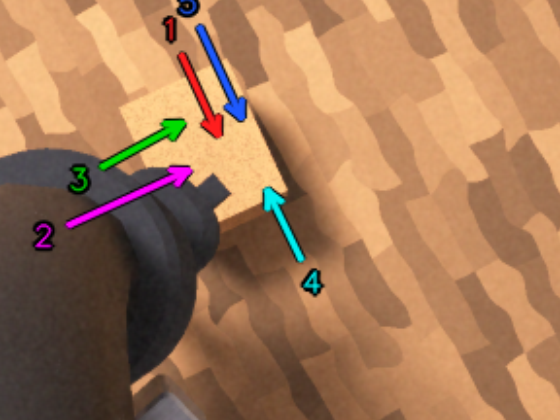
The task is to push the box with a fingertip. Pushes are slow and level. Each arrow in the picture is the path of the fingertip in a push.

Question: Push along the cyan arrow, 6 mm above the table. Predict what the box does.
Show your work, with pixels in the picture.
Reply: The push goes from (300, 258) to (267, 190).
In the picture, it goes mostly up.
The center of mass is at (208, 159). Projected to the push's height, it's at (211, 167).
The push's line passes right of the center of mass.
Pushing up, right of the center of mass, turns it counterclockwise.
Answer: It slides, and turns counterclockwise by about 20° (seen from above).
